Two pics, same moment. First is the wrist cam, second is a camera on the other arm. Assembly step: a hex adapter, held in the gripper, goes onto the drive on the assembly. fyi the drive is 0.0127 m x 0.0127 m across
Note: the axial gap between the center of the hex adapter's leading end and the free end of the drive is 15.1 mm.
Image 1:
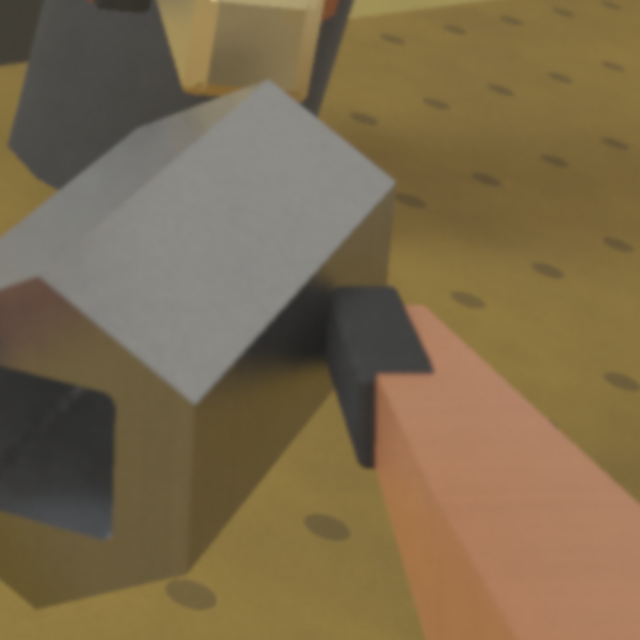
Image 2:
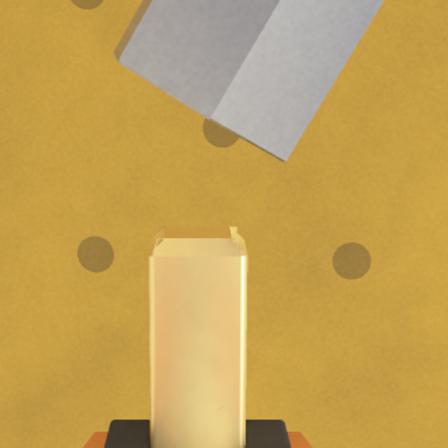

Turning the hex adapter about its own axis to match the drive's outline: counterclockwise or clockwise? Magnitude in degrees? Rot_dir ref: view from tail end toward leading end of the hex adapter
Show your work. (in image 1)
Across its leading end, its midline runs from (137, 198) to (390, 254)
Matched to the drive, that would run from (138, 185) to (388, 268)
So it's rolled about 6° counterclockwise
So: clockwise, 6 deg

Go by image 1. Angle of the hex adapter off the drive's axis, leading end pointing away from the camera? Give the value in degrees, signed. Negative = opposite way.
+13

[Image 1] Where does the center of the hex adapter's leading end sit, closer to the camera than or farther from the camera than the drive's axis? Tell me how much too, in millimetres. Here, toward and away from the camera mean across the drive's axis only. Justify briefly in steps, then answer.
Image 1: leading end at (261, 226), drive at (256, 47)
Image 2: leading end at (196, 107), drive at (197, 232)
Let g be the gap along the axis, d the offset away from image 1's camera, and s the offset to the right in image 1
s ≈ -5.4 mm
In image 1 it looks 15.8 mm out along the axis: 0.4 g + 0.91 d + 0.03 s = 15.8
In image 2 it looks 17.0 mm out along the axis: 0.98 g + 0.15 d - 0.08 s = 17.0
Solving: g = 15.2 mm, d = 10.8 mm
So: farther, 10.8 mm

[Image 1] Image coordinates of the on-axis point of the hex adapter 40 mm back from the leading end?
(69, 417)

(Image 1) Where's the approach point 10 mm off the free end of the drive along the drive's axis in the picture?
(272, 87)

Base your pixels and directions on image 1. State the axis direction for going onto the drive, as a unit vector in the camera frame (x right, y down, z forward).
[-0.13, -0.46, 0.88]

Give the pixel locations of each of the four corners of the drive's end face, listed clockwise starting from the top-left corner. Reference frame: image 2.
(158, 225), (236, 225), (239, 239), (156, 239)

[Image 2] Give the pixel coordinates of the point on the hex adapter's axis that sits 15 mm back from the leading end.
(253, 9)

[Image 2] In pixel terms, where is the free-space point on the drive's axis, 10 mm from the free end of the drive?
(197, 155)

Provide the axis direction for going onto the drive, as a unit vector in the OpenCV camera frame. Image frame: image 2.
[0.00, 0.96, 0.29]

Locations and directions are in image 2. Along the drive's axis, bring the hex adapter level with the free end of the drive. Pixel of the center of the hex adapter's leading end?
(196, 217)

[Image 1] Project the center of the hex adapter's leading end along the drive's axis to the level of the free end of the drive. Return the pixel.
(238, 158)

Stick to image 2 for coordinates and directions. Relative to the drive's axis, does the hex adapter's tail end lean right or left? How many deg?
right, 31 deg

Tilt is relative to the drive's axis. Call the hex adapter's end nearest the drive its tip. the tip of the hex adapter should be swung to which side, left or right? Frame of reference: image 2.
right
